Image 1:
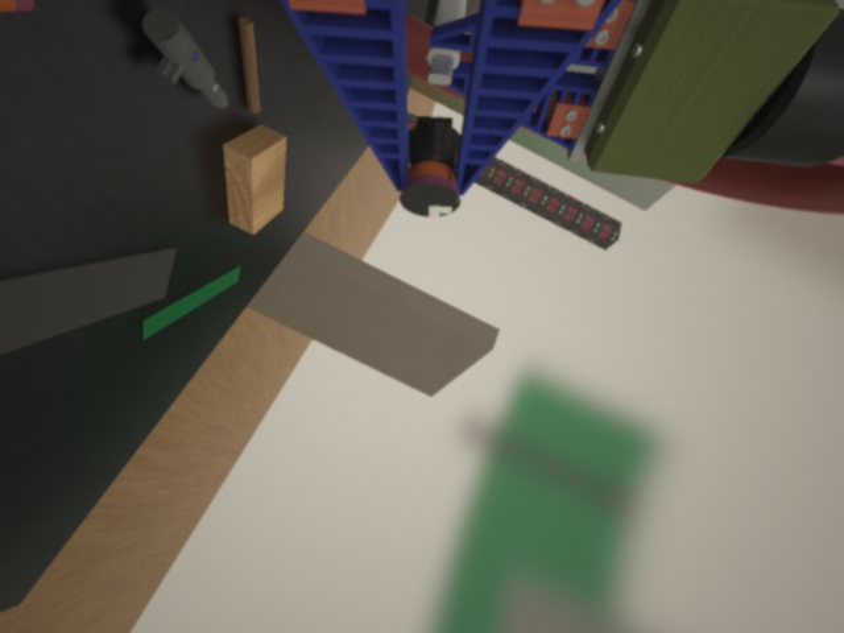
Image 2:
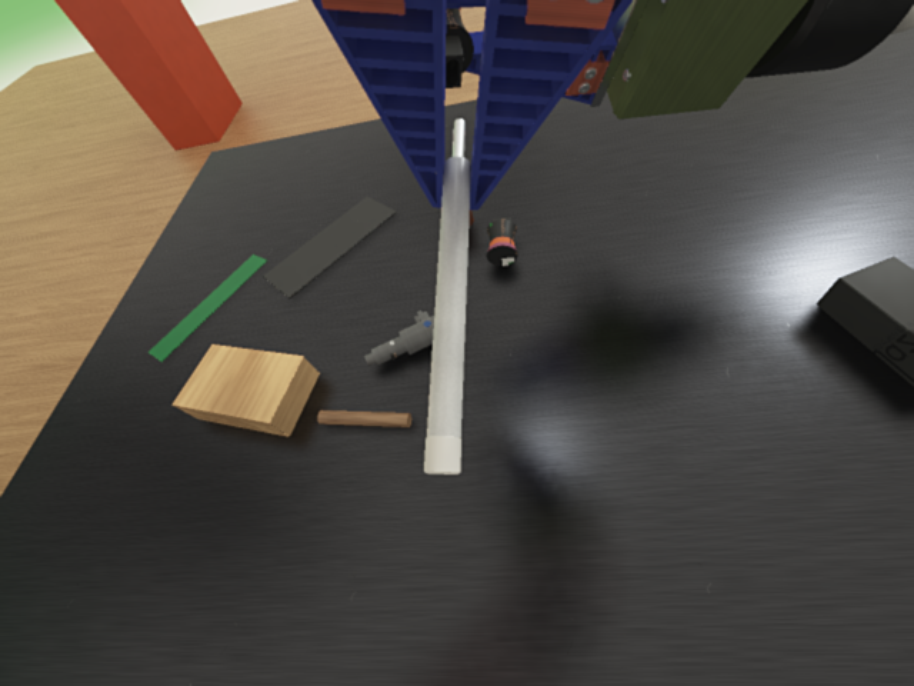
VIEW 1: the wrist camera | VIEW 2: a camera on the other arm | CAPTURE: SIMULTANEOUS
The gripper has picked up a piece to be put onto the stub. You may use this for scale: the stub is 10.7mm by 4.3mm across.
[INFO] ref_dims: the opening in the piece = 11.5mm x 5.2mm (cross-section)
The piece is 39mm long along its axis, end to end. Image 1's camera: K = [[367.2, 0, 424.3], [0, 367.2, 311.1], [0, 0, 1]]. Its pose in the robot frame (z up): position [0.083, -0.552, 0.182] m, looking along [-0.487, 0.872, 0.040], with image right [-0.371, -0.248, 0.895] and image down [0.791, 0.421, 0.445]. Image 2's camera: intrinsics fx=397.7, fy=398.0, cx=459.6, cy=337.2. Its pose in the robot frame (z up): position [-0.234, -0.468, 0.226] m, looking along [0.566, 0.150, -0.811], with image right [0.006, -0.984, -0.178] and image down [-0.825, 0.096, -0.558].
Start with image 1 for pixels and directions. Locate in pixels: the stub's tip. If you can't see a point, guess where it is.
(439, 79)

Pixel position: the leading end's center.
(434, 124)

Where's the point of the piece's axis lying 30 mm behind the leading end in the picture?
(431, 182)

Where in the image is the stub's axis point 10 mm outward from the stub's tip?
(437, 91)

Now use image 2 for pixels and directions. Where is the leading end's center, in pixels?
(452, 73)

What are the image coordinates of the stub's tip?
(459, 130)

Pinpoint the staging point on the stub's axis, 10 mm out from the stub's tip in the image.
(460, 110)

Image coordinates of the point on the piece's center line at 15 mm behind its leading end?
(446, 44)

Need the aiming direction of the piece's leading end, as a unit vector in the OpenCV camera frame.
[0.17, 0.95, -0.26]

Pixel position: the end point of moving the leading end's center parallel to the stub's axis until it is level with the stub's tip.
(448, 128)

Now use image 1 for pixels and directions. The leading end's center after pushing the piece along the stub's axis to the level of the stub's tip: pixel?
(440, 89)

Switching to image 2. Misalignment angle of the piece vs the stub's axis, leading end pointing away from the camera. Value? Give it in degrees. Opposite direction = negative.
3

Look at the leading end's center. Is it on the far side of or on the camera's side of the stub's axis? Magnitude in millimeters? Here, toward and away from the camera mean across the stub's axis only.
camera's side, 0.7 mm

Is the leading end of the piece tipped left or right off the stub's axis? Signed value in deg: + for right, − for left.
12

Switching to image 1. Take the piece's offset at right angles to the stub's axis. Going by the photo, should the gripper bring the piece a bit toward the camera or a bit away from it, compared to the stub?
A bit toward the camera, 4.0 mm.

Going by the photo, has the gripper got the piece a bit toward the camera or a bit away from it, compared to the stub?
A bit away from the camera, 4.0 mm.
